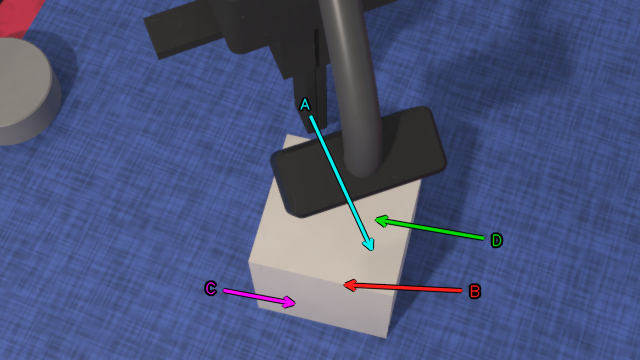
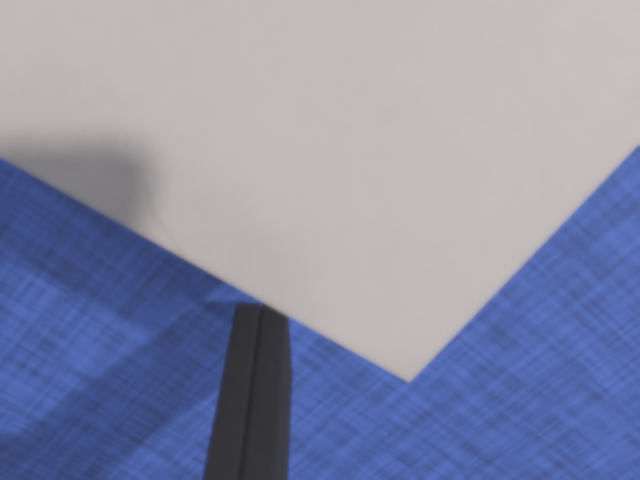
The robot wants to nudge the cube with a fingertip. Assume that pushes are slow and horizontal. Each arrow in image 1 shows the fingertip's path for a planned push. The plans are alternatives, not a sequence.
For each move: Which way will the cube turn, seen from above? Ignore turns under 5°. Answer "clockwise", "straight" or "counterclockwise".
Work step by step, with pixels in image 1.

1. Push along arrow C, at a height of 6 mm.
Center of mass: [337, 238]
Path: [224, 290] to [292, 303]
Looking along the push, its line passes 27 mm right of the center of mass.
Pushing on the right turns it counterclockwise.
Answer: counterclockwise

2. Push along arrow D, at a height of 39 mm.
Center of mass: [337, 238]
Path: [482, 238] to [377, 219]
Looking along the push, its line passes 10 mm right of the center of mass.
Pushing on the right turns it counterclockwise.
Answer: counterclockwise
